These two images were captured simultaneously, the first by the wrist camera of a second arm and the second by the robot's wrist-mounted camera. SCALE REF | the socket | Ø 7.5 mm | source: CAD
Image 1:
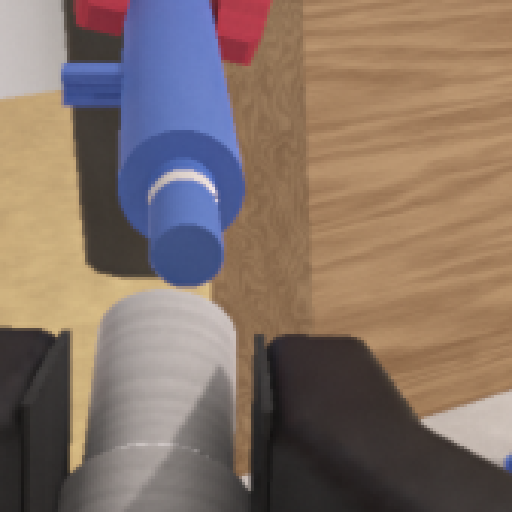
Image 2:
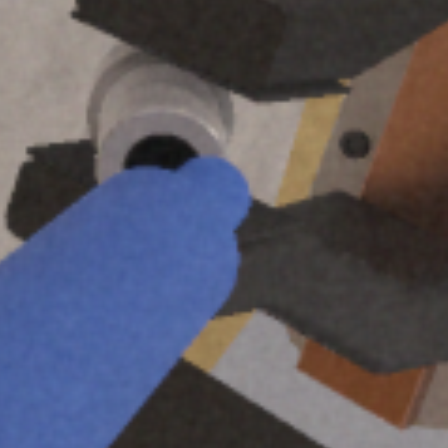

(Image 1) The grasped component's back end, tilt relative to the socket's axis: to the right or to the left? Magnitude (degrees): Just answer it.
3° left

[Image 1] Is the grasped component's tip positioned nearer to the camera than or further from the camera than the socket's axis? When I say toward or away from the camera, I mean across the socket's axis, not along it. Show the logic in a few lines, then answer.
Image 1: tip at (187, 256), socket at (167, 336)
Image 2: tip at (212, 192), socket at (163, 172)
Let g be the gap along the axis, d the offset away from image 1's camera, and s the offset to the right in image 1
s ≈ 1.4 mm
In image 1 it looks 7.7 mm out along the axis: 0.72 g - 0.69 d + 0.01 s = 7.7
In image 2 it looks 4.4 mm across the axis (right is positive): -0.95 d + 0.31 s = 4.4
Solving: g = 6.7 mm, d = -4.2 mm
So: Nearer

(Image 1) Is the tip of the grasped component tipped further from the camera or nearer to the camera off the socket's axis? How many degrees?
18° nearer
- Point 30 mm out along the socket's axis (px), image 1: (180, 141)
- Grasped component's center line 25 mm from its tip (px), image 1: (180, 163)
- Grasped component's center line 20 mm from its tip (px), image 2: (145, 257)
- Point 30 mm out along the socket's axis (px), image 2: (169, 288)
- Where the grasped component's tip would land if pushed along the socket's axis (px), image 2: (209, 170)
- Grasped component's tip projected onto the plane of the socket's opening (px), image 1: (184, 305)

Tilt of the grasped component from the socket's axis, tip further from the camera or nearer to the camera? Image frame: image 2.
Further

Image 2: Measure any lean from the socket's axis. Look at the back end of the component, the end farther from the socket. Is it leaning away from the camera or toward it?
Toward it
